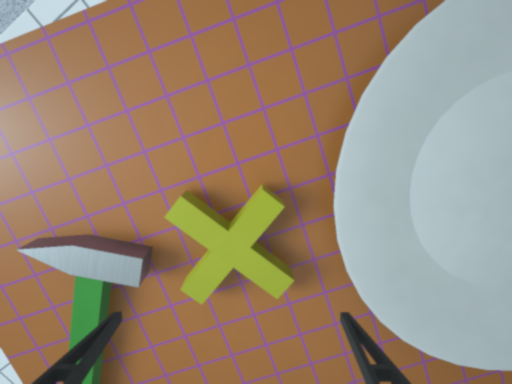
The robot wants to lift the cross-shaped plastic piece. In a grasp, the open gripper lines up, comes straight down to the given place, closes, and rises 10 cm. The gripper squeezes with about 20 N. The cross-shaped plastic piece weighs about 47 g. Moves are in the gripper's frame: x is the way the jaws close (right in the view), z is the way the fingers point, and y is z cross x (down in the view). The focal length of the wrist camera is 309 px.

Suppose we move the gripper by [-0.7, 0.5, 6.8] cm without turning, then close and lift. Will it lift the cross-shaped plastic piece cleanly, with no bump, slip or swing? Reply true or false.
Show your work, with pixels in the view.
Open fingertips: [156, 256] and [299, 256]
Their height above the table: 2.4 cm
Way in: clear.
Between the pads: nothing. They close 0.6 cm short of it.
Answer: false
